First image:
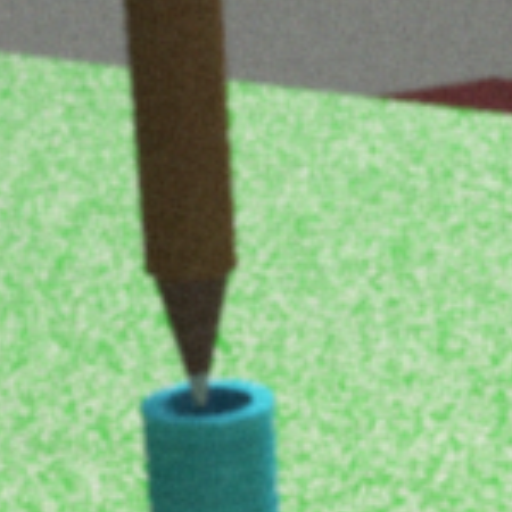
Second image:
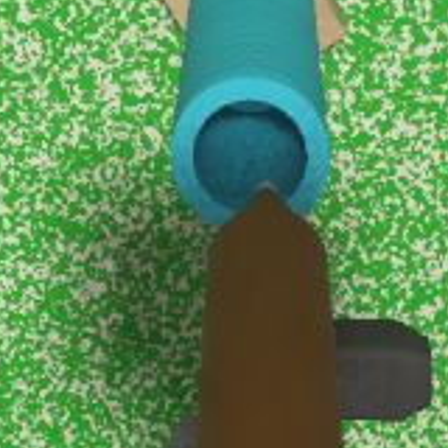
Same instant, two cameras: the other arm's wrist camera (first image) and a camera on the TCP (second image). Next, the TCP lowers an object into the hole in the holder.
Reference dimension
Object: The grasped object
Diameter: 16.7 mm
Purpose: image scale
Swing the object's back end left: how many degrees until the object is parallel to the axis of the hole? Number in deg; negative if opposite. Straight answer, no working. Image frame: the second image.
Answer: 0.0

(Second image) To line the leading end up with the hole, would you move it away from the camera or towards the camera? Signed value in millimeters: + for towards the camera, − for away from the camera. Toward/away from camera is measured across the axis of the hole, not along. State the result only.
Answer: 4

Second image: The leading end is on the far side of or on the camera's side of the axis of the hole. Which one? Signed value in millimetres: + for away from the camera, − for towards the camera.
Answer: 4
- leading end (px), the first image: (200, 404)
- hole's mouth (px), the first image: (207, 401)
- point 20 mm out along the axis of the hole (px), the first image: (200, 295)
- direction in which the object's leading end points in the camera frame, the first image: [0.05, 0.96, 0.27]
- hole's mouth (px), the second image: (250, 156)
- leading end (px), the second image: (266, 185)
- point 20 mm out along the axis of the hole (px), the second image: (249, 216)
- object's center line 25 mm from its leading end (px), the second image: (267, 265)
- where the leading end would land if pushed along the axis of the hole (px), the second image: (266, 182)
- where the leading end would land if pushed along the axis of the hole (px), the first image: (200, 409)

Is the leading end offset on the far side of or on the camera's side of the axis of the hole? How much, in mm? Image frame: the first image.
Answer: 5 mm to the camera's side

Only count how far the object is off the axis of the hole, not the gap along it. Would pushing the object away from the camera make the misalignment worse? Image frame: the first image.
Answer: No

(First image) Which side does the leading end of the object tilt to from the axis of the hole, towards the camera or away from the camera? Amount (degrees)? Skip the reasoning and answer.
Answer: 0.0°

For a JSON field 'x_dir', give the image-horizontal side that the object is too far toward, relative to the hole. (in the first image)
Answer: left
